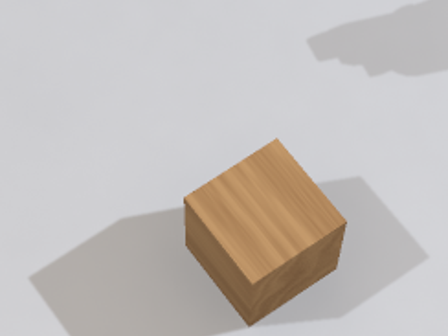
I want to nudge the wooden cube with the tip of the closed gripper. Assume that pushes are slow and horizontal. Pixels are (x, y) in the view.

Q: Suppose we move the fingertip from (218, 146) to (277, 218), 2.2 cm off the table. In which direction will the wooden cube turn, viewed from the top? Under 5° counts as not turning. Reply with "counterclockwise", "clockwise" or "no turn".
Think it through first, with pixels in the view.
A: In the view, it goes mostly down.
The center of mass is at (262, 234).
The push's line passes right of the center of mass.
Pushing down, right of the center of mass, turns it clockwise.
Answer: clockwise
